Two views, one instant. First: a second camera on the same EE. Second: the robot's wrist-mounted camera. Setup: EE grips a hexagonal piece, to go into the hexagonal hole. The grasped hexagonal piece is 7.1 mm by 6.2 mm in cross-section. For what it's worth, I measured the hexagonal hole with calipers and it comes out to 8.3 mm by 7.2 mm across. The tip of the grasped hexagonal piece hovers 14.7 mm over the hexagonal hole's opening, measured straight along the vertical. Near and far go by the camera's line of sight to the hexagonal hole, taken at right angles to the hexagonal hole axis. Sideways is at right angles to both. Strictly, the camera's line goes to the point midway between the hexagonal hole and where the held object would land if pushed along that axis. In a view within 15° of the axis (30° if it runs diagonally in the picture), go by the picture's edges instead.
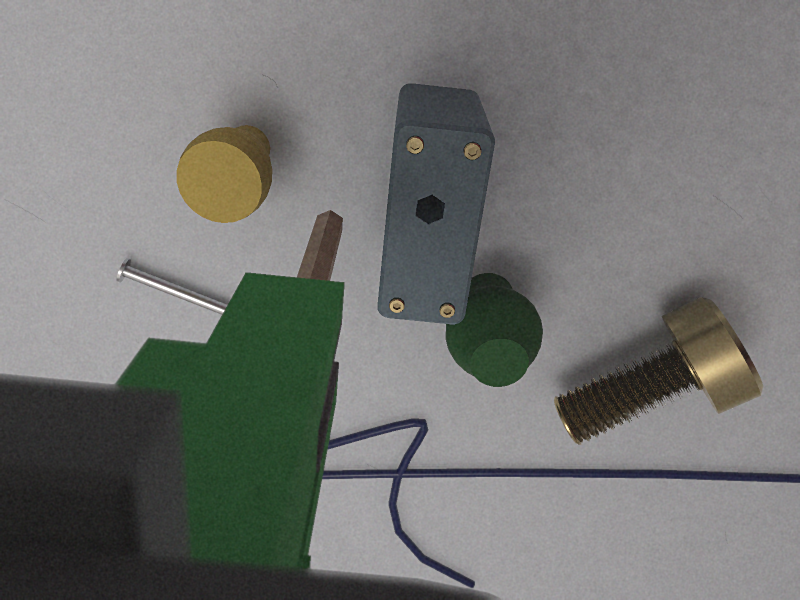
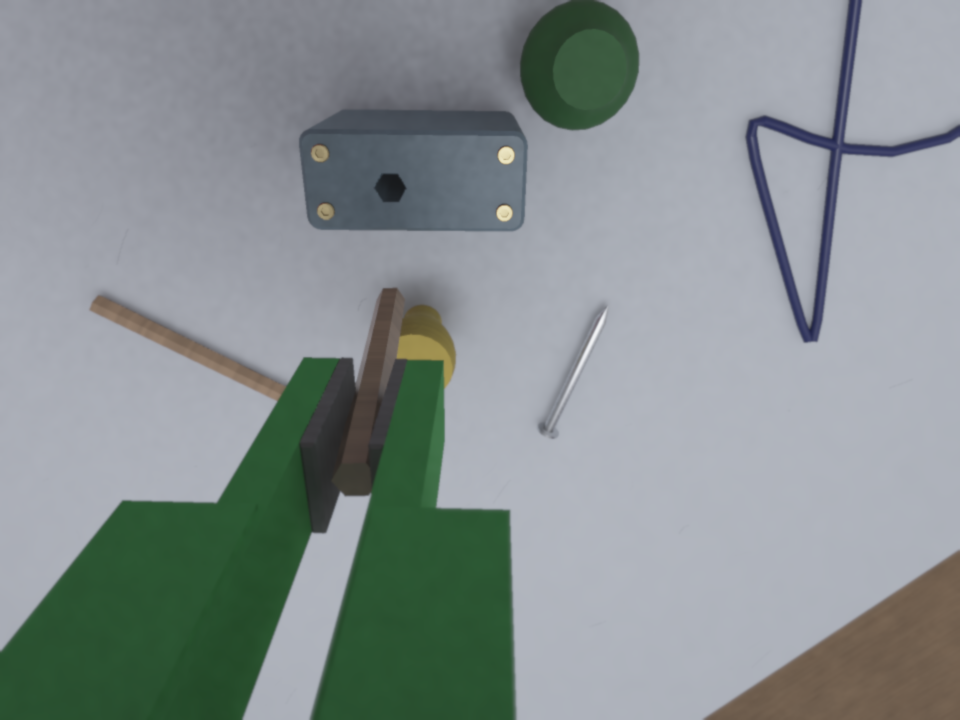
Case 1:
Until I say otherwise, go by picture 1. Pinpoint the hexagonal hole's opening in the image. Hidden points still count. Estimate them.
(430, 209)
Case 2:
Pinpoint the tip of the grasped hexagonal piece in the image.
(329, 223)
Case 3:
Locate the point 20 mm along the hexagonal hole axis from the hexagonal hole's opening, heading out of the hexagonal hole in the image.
(431, 240)
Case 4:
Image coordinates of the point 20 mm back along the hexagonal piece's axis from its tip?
(318, 262)
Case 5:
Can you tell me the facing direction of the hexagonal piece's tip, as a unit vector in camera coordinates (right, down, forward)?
[0.03, -0.52, 0.85]
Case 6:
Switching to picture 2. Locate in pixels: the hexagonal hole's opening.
(390, 187)
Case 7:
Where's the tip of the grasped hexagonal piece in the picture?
(390, 299)
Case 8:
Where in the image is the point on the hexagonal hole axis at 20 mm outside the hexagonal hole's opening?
(380, 206)
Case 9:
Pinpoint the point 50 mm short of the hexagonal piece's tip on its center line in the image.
(370, 400)
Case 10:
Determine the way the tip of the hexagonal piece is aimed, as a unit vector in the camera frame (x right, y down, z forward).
[-0.05, -0.46, 0.89]
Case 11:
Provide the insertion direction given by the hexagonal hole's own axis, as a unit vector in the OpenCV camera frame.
[-0.01, -0.46, 0.89]
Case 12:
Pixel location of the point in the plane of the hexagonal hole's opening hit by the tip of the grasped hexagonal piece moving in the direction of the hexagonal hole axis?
(396, 279)
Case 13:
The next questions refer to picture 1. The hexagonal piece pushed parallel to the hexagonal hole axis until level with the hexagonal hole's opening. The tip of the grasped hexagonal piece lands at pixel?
(336, 201)
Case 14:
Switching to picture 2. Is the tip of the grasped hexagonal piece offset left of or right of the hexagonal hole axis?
Right
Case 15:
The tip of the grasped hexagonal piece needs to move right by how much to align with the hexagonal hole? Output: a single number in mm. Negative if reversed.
-10.3
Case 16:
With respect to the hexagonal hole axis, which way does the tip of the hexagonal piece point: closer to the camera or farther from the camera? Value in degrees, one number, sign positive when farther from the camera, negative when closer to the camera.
1
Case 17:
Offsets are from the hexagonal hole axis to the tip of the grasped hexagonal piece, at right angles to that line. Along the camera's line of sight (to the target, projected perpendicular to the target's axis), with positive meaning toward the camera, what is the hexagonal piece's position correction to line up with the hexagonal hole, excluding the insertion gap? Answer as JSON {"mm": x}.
{"mm": 22.4}
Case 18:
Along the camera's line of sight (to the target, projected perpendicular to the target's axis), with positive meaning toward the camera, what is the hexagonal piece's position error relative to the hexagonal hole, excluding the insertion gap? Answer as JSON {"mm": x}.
{"mm": -22.4}
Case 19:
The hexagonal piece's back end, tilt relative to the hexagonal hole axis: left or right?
Right
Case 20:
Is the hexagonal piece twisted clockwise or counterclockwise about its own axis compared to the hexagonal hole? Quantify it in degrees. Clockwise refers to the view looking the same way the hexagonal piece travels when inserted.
0 degrees
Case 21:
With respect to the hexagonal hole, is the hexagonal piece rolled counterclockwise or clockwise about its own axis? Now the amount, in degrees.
0 degrees
